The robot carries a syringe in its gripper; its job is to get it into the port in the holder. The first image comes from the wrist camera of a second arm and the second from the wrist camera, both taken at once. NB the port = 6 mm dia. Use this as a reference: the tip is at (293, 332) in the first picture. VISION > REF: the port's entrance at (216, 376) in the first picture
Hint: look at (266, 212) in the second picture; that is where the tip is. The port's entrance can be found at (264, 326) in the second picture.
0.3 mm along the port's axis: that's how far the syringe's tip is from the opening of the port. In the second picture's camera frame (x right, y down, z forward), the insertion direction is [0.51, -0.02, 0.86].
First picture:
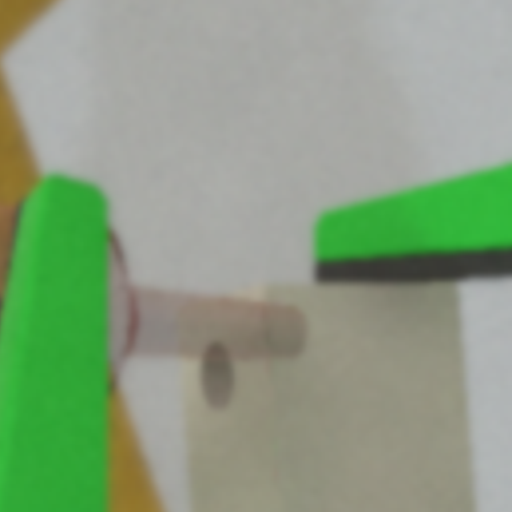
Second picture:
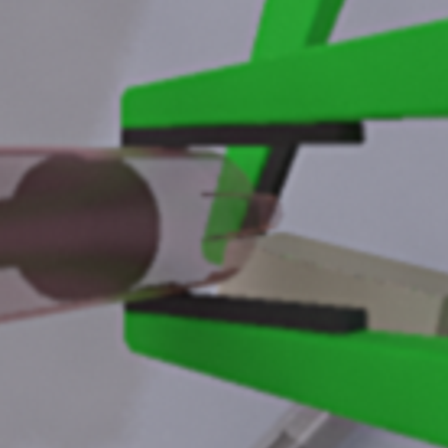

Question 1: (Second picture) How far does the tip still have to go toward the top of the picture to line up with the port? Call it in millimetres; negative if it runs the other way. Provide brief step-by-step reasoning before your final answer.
Tip at (266, 212), port at (264, 326)
Gap along the axis ≈ 0.3 mm
Pushed straight in, it lands at (267, 212)
Its miss has a component of 110.2 px toward the top of the picture
Scale that way ≈ 8.33 px/mm
Offset = 110.2 / 8.33 = 13.2 mm
=> -13.2

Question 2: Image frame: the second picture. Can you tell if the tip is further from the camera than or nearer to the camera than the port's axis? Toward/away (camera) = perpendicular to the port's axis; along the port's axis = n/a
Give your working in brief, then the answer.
The second picture: tip at (266, 212), port at (264, 326)
The first picture: tip at (293, 332), port at (216, 376)
Let g be the gap along the axis, d the offset away from the second picture's camera, and s the offset downward in the second picture
s ≈ -13.2 mm
In the second picture it looks -5.0 mm out along the axis: 0.37 g + 0.92 d + 0.11 s = -5.0
In the first picture it looks -6.2 mm out along the axis: 0.88 g + 0.24 d + 0.41 s = -6.2
Solving: g = 0.2 mm, d = -3.9 mm
=> Nearer

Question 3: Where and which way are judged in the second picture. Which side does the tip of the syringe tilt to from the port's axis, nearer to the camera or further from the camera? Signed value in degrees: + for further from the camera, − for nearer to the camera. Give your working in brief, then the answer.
If it were straight, the syringe would be seen about 21° from end-on
It's seen about 25° from end-on
Its back end leans 25 - 21 = 4° further from the camera, so its tip points nearer to the camera
=> -4

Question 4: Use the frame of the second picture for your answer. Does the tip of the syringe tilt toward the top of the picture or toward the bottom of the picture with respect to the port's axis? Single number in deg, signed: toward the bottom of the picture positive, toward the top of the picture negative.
2
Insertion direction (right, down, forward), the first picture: [0.87, -0.05, 0.49]
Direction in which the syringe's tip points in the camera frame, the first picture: [0.88, 0.04, 0.48]
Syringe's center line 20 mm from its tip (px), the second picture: (186, 218)
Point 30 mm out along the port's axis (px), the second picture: (158, 363)
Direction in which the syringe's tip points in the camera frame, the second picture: [0.58, -0.01, 0.81]
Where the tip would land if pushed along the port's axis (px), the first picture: (296, 332)
